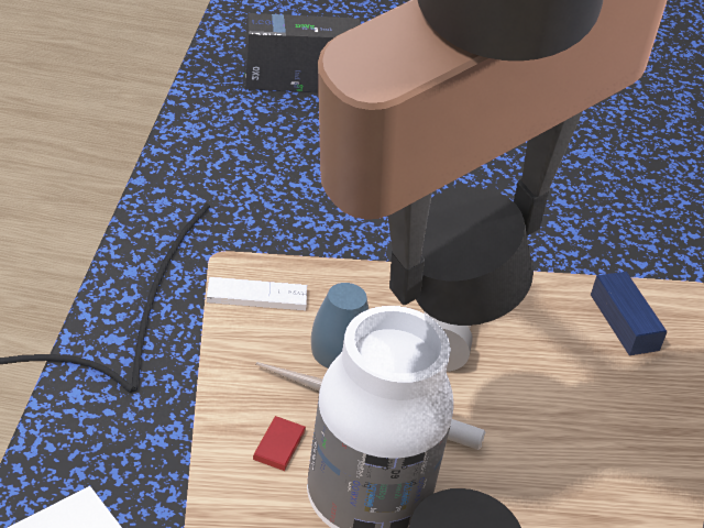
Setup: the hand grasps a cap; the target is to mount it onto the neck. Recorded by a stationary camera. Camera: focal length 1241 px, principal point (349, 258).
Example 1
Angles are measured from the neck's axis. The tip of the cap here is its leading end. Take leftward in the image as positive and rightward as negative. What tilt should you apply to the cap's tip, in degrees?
18°
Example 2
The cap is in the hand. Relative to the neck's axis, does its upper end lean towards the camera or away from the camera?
Towards
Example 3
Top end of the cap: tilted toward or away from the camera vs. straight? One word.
toward
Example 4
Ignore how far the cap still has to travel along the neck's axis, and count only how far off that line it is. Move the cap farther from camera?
No
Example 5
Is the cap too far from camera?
Yes
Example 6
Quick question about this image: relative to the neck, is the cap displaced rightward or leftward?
It's displaced rightward.
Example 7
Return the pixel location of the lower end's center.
(472, 278)
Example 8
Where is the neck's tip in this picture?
(397, 341)
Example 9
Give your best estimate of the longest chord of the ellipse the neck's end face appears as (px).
102 px
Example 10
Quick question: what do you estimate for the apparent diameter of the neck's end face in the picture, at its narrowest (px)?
71 px
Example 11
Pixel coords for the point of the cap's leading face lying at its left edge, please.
(413, 277)
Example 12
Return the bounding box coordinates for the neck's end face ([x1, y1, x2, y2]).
[347, 306, 448, 379]
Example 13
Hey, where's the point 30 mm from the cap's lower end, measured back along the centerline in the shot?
(461, 233)
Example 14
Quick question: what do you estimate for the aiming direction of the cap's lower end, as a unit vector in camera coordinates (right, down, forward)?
[0.23, 0.66, 0.72]
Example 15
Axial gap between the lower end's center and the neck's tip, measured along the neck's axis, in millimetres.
30.6 mm
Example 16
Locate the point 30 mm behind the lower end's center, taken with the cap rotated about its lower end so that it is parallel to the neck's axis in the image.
(484, 227)
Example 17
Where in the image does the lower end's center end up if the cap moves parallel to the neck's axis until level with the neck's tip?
(461, 326)
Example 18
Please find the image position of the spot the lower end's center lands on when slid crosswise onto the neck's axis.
(407, 292)
